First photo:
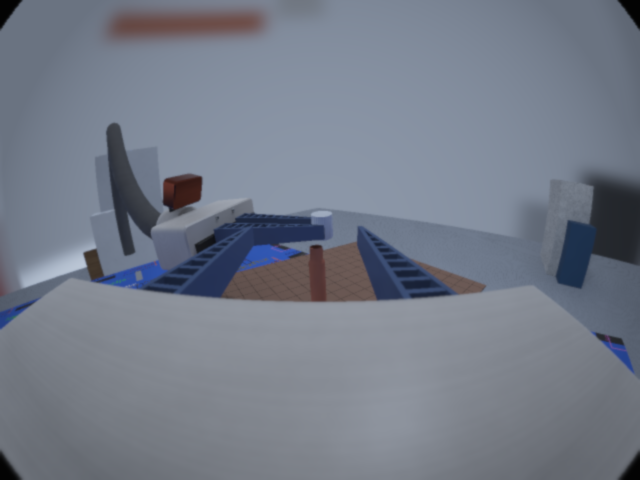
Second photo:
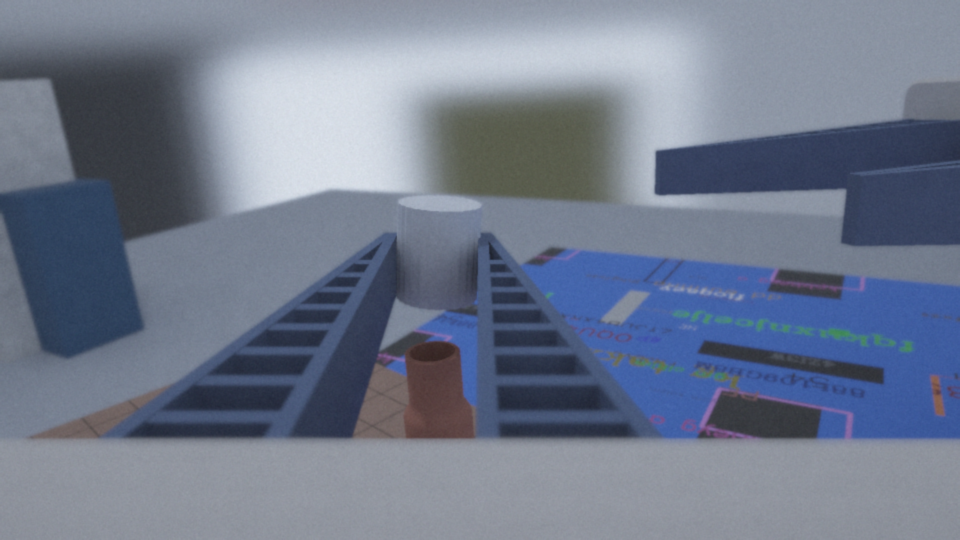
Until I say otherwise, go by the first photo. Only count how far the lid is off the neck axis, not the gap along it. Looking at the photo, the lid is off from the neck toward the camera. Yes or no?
Yes

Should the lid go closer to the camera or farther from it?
Farther

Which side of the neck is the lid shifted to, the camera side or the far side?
The camera side, 3 mm.

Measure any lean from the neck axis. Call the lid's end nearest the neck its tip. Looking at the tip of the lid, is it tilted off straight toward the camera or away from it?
Away

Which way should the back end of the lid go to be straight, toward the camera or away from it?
Away from the camera, by 7°.

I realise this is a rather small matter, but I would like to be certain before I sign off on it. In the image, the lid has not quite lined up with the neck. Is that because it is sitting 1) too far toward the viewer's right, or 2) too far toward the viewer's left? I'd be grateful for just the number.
1

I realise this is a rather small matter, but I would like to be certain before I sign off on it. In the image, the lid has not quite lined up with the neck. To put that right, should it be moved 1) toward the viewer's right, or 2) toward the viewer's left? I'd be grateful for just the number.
2
